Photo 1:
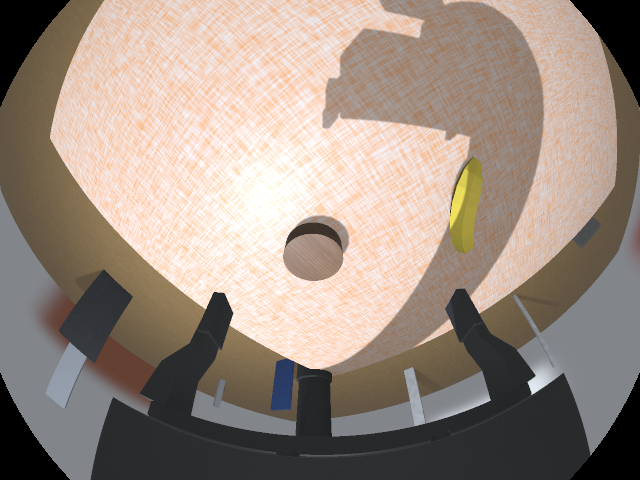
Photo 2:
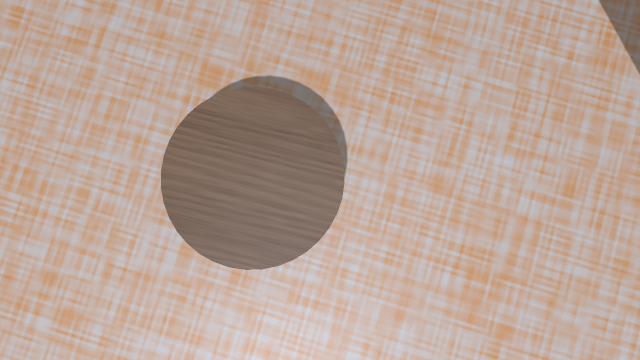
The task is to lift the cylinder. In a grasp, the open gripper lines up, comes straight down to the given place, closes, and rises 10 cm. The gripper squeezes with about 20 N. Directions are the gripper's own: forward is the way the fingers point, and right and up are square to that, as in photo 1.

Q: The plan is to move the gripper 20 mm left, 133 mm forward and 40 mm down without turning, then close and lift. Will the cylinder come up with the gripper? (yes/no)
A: no
